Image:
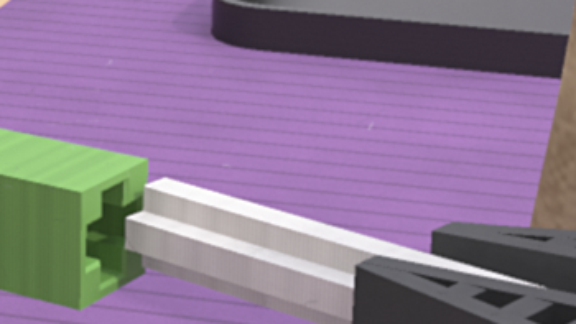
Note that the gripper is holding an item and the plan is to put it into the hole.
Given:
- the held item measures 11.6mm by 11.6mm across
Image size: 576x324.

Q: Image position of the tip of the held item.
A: (153, 222)
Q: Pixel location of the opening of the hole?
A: (114, 234)
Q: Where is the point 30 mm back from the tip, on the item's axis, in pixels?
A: (338, 279)
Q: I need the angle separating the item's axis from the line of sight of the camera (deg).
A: 54°
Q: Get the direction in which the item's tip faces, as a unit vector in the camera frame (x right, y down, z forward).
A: [-0.69, -0.22, 0.69]
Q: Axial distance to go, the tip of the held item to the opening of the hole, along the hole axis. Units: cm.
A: 0.19 cm
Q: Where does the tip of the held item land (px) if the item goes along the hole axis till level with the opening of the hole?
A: (141, 219)
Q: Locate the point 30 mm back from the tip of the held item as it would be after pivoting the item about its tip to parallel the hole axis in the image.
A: (356, 268)
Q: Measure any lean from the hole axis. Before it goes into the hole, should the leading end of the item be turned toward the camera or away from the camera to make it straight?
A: toward
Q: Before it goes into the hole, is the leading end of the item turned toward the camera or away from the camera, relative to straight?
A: away
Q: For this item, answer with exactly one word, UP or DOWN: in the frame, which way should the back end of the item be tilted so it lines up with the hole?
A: UP
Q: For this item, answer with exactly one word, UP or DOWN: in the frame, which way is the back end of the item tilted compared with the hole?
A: DOWN
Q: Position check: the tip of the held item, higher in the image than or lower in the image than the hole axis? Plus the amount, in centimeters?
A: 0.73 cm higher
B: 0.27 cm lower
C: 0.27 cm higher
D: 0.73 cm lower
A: C
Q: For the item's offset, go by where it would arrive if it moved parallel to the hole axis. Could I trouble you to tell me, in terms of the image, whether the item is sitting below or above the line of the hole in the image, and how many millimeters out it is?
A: Above, 2.7 mm
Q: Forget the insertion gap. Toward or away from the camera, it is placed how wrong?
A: Too far away from the camera
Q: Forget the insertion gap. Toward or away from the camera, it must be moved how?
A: Toward the camera
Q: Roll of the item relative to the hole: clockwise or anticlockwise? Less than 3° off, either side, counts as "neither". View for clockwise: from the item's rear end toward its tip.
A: neither
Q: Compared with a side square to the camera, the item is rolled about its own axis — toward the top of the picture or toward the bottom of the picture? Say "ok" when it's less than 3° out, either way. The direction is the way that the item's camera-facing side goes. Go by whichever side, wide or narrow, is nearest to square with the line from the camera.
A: Down
